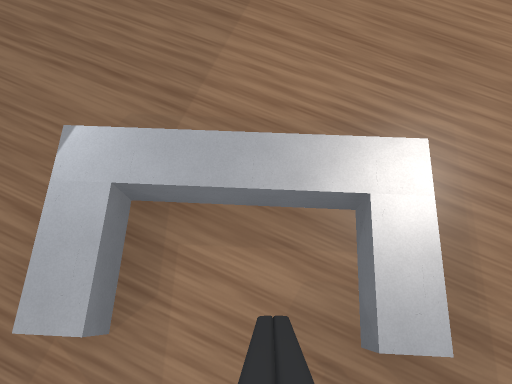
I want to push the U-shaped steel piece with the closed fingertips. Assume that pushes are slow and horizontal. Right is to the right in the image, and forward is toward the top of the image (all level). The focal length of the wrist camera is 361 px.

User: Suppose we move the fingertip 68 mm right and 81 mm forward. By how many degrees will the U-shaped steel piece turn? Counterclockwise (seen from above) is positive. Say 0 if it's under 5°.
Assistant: 25
